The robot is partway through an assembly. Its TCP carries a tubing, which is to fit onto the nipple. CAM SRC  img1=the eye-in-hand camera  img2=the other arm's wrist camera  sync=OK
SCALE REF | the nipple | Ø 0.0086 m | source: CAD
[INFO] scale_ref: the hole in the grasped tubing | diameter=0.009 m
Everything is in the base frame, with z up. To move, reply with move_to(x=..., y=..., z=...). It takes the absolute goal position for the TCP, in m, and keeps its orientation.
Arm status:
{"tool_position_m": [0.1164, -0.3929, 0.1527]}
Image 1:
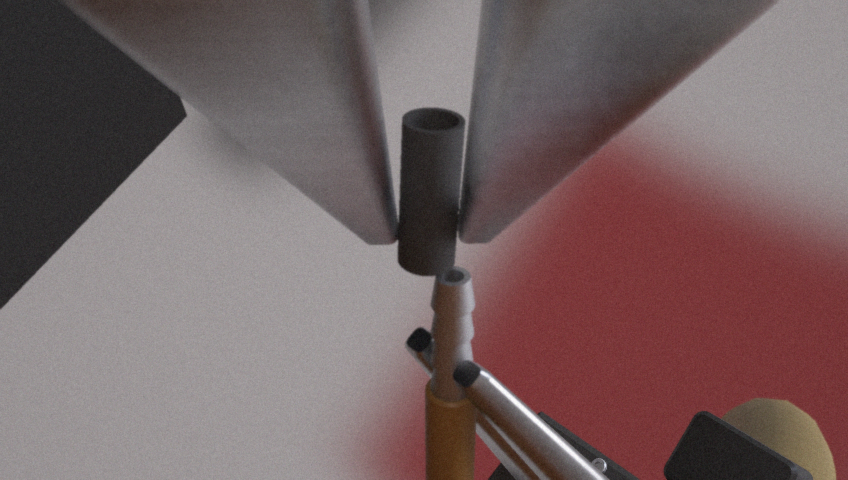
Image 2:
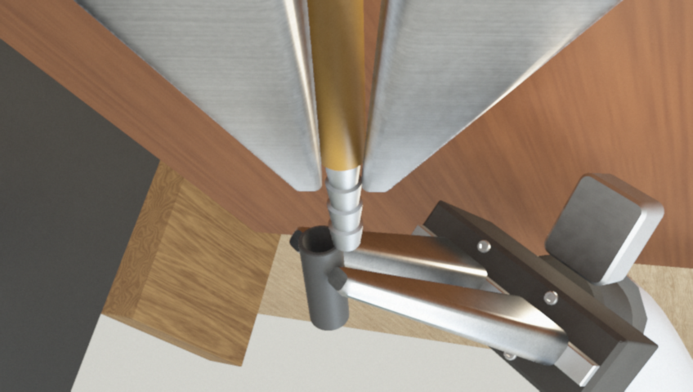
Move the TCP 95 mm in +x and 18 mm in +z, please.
move_to(x=0.2114, y=-0.3929, z=0.1707)
